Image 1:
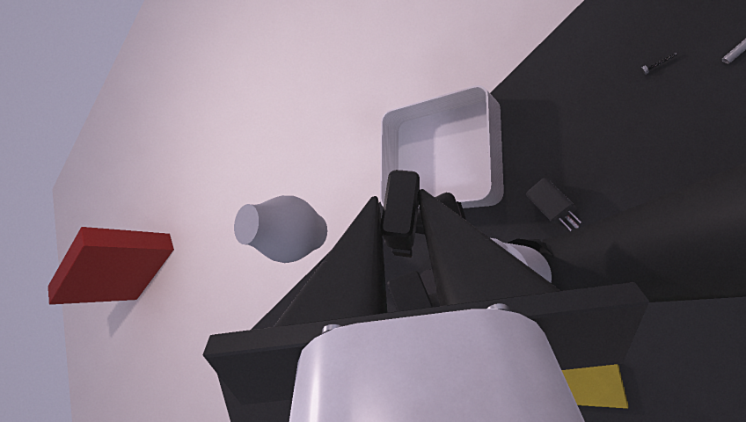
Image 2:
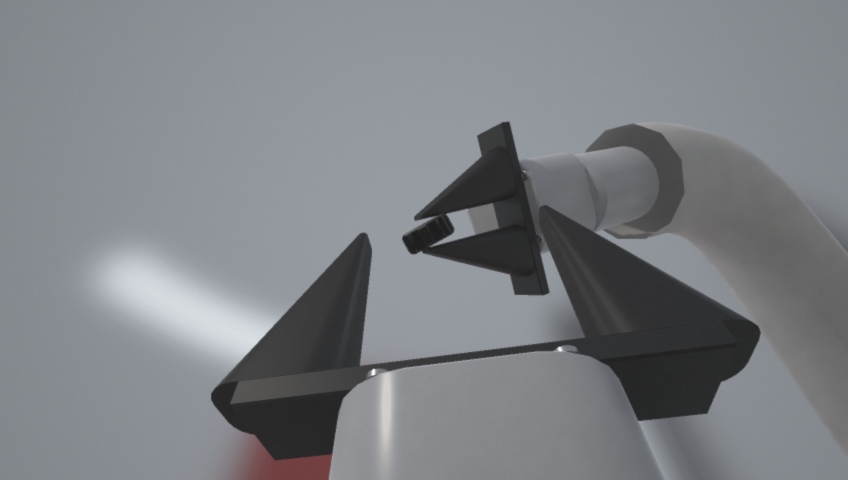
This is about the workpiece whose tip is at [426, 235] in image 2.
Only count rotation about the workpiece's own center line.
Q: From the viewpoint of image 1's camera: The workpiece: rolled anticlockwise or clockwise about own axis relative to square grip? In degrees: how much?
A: 15° clockwise

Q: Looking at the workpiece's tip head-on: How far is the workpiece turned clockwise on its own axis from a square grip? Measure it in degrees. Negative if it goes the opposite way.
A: -15

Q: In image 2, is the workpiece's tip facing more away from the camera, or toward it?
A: toward

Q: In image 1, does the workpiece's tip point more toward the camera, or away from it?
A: away

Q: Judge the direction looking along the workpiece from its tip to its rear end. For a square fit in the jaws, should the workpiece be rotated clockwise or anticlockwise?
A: clockwise

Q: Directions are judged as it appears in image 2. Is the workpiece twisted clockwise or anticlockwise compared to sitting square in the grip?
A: anticlockwise
